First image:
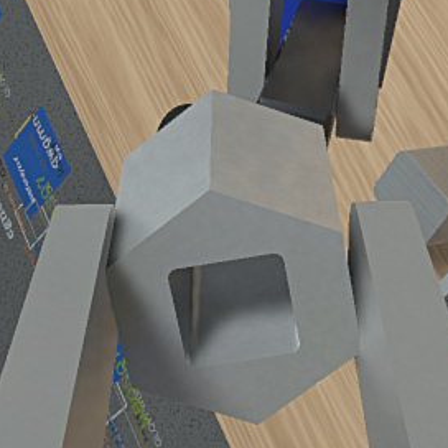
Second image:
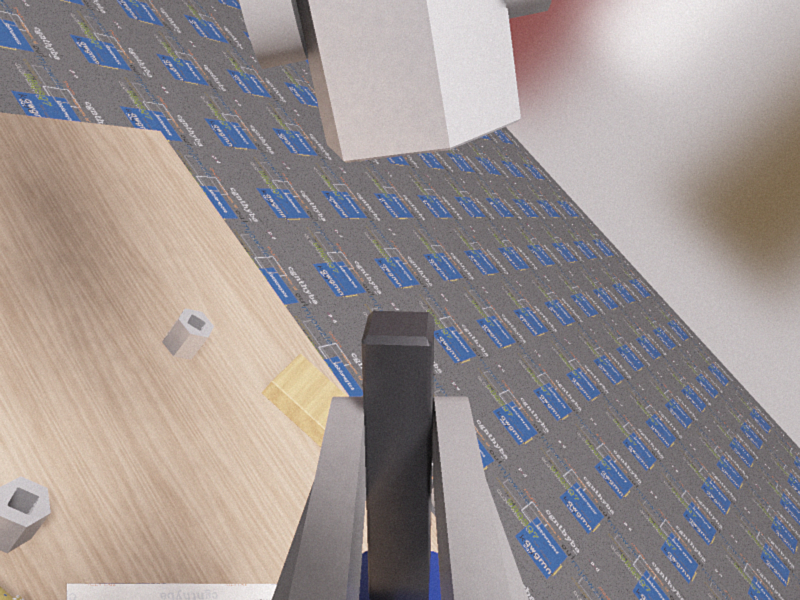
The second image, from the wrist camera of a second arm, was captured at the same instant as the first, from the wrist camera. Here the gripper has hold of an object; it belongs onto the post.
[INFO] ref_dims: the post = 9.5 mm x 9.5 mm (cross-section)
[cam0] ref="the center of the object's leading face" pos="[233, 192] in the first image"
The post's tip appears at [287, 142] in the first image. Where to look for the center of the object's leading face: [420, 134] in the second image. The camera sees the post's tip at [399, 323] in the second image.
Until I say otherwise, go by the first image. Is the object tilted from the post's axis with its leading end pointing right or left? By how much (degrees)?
left, 10°
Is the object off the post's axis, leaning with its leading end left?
yes
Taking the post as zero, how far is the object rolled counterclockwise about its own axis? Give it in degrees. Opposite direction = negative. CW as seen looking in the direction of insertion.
18
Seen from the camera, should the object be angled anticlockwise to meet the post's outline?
No
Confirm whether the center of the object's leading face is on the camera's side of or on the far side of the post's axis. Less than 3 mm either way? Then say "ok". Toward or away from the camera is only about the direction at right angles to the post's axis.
camera's side
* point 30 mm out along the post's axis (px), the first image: [249, 257]
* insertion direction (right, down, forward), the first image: [0.17, -0.29, 0.94]
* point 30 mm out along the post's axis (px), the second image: [397, 99]
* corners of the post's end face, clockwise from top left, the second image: [373, 310], [429, 311], [426, 337], [366, 335]
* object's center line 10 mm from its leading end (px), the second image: [404, 45]
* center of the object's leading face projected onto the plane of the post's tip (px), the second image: [418, 341]
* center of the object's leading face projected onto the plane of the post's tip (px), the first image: [270, 99]
